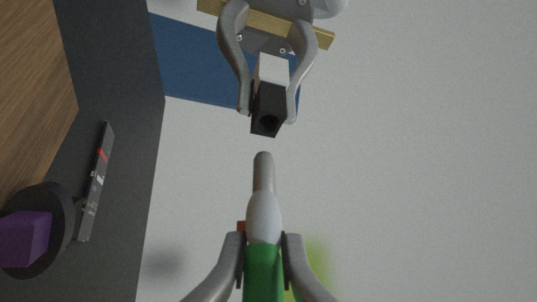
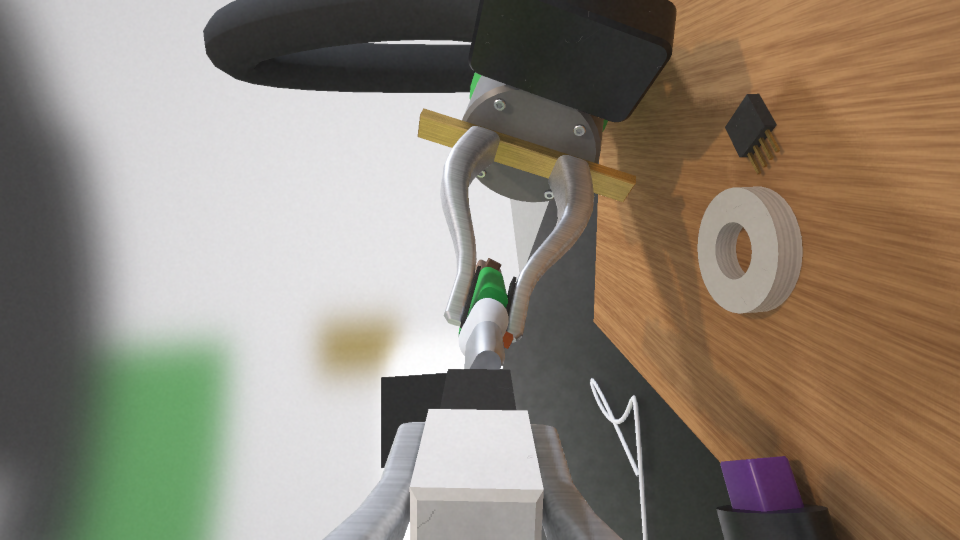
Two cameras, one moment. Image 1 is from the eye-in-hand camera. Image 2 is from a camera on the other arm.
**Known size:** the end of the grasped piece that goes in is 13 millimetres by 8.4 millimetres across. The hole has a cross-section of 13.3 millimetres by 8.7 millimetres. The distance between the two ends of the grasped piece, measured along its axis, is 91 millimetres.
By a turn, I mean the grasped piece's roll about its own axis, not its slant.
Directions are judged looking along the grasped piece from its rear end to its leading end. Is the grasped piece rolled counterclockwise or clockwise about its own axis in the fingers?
counterclockwise

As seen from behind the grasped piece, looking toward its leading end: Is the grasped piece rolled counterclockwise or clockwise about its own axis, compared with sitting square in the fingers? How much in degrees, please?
counterclockwise, 10°

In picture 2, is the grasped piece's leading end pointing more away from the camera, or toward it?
toward

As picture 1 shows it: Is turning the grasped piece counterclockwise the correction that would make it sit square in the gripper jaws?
no

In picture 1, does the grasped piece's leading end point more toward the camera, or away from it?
away
